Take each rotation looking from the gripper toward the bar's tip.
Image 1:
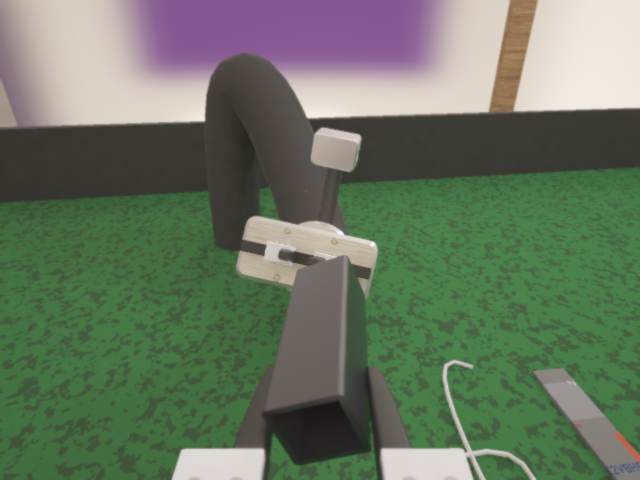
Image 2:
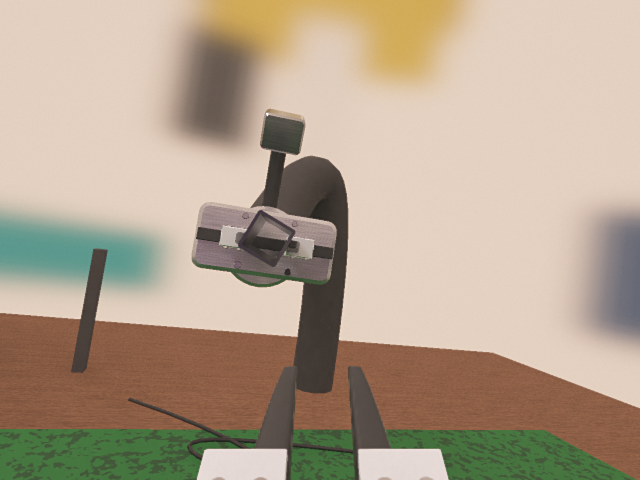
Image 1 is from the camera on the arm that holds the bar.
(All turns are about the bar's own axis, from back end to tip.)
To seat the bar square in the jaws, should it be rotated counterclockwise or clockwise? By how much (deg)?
clockwise, 22.2 degrees
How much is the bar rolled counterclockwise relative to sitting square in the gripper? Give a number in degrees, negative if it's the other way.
+22.2
